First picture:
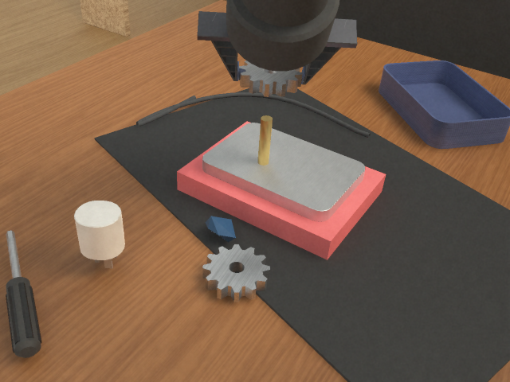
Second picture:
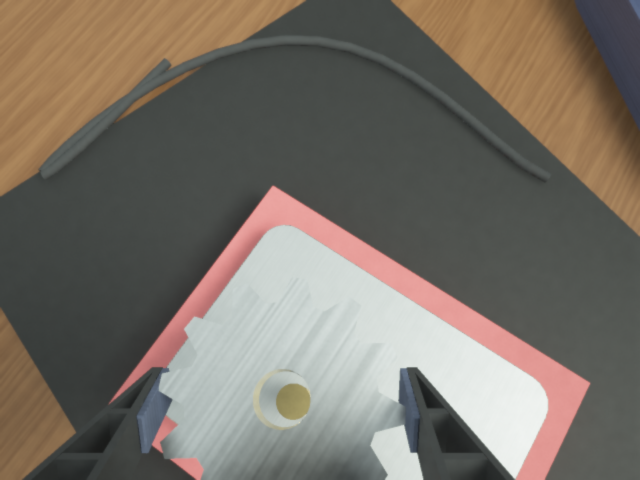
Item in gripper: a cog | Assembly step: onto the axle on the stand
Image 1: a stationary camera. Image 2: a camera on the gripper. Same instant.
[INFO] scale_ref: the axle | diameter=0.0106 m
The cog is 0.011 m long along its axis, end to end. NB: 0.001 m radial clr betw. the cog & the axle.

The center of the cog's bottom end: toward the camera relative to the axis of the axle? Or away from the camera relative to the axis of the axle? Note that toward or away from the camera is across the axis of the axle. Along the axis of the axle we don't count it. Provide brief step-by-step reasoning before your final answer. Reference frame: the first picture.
Leading end at (269, 82), axle at (266, 118)
Gap along the axis ≈ 35.0 mm
Pushed straight on, it lands at (266, 118)
Its miss has a component of 0.4 px away from the camera
Scale that way ≈ 0.56 px/mm
Offset = 0.4 / 0.56 = 0.7 mm
Final answer: away
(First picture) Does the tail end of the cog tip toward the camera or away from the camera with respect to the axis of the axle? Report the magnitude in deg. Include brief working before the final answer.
If it were straight, the cog would be seen about 64° from end-on
It's seen about 64° from end-on
Its tail end leans 64 - 64 = 0°
Final answer: 0°
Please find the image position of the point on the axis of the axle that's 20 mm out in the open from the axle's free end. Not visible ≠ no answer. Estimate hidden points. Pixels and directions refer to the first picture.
(268, 98)
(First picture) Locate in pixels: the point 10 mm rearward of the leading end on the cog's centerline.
(270, 71)
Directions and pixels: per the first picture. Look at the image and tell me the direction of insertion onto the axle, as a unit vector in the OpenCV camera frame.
[-0.06, 0.79, 0.60]
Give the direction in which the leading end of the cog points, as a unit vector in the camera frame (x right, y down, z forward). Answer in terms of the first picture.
[-0.06, 0.79, 0.60]
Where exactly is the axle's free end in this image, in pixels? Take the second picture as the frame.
(293, 401)
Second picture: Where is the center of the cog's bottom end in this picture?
(285, 398)
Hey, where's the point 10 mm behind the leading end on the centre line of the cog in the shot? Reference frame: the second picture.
(282, 398)
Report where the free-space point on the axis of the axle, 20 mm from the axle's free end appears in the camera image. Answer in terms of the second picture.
(289, 401)
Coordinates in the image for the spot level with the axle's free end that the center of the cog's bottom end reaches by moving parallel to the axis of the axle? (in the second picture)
(293, 398)
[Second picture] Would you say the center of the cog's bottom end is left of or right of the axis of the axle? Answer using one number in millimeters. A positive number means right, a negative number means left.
0.0
